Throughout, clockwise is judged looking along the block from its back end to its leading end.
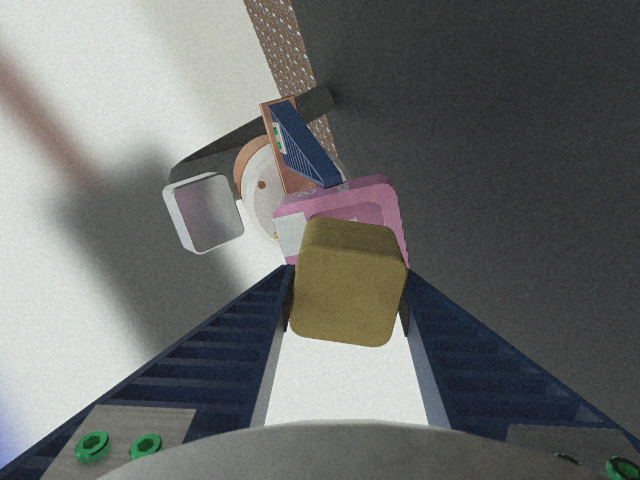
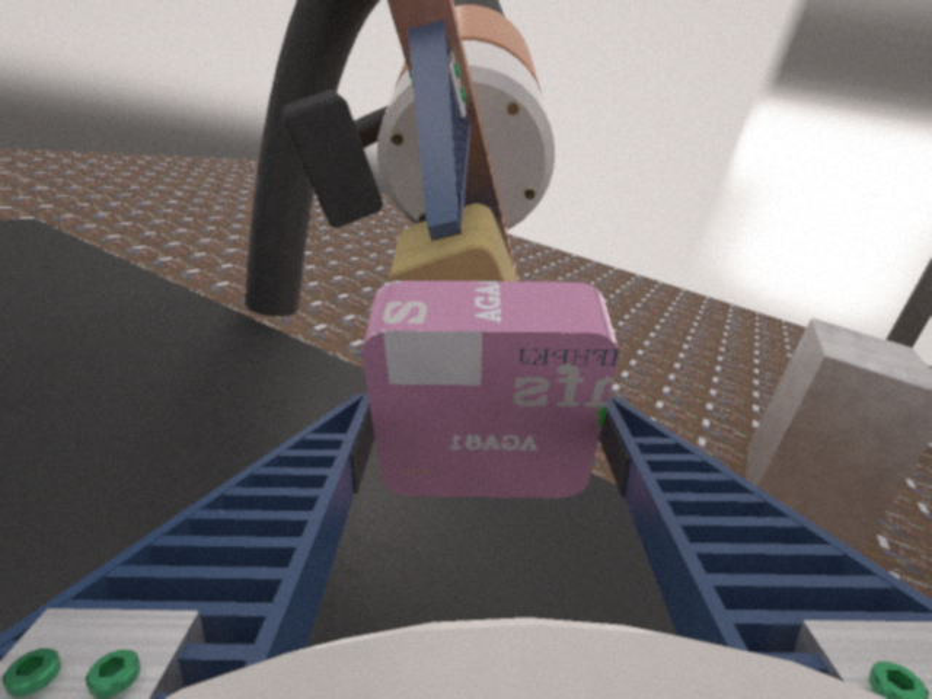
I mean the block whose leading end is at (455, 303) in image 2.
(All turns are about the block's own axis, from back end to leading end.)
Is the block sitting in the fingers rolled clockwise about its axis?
Yes
